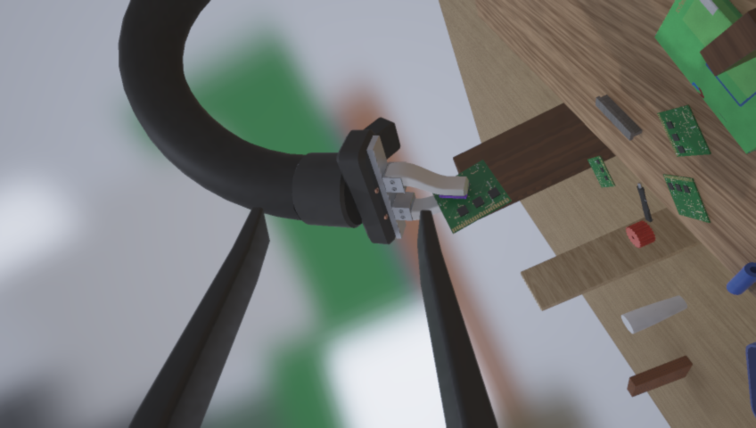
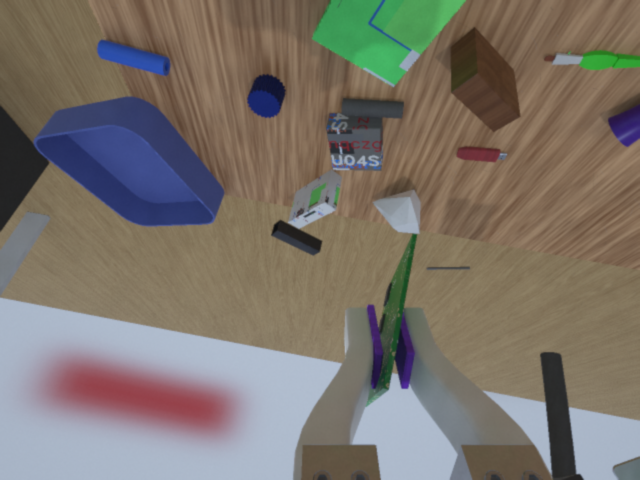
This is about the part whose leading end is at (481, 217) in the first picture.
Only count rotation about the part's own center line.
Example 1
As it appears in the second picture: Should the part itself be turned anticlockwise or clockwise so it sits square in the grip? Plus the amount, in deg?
anticlockwise, 16 degrees

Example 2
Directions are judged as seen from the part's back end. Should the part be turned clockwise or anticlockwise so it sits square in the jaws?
anticlockwise

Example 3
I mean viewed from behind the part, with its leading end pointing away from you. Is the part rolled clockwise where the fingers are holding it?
yes

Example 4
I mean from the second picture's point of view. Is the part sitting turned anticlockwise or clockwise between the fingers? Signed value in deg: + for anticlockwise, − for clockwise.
-16
